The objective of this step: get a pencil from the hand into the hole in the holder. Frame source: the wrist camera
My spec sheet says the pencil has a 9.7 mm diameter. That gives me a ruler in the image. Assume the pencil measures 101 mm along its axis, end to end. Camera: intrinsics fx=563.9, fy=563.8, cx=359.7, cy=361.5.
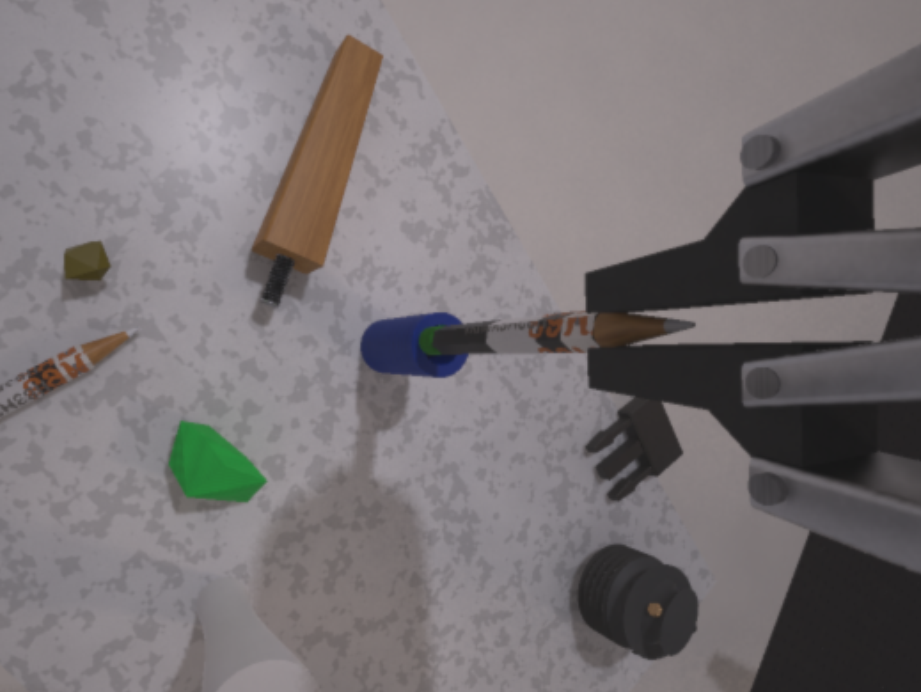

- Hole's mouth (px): x=441, y=345
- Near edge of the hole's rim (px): x=424, y=345
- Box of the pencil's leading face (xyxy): [420, 329, 440, 352]
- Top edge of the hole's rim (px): x=441, y=324
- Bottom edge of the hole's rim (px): x=442, y=365
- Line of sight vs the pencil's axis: 27°
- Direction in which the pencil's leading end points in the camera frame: [-0.34, -0.01, 0.94]
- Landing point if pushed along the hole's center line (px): x=429, y=341
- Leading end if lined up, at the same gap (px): x=442, y=345
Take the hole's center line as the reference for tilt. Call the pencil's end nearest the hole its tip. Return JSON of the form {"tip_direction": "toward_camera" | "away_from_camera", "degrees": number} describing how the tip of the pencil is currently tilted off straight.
{"tip_direction": "away_from_camera", "degrees": 2}
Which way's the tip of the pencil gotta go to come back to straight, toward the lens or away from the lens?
Toward
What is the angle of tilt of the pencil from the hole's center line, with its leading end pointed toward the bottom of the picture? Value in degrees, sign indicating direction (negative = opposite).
1
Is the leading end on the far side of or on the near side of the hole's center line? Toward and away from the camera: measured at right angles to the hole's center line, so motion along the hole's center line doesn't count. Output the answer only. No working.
Near side
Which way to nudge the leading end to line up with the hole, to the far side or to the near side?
Far side
